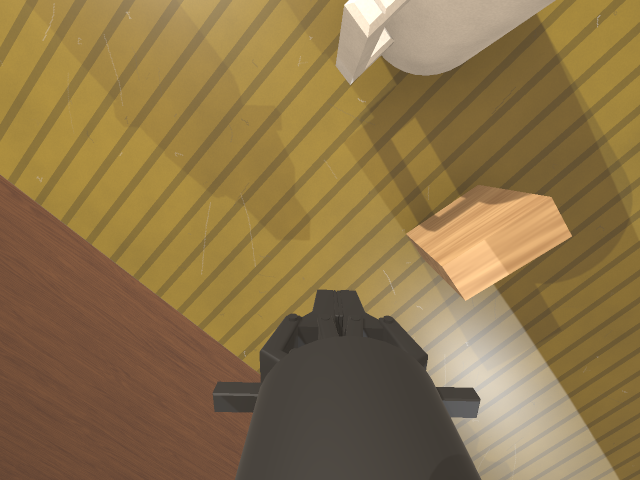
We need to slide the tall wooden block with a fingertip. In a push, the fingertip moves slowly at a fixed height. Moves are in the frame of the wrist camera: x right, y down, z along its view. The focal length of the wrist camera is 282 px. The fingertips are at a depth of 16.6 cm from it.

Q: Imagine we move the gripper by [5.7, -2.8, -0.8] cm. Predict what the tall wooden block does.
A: It slides along with almost no turn.
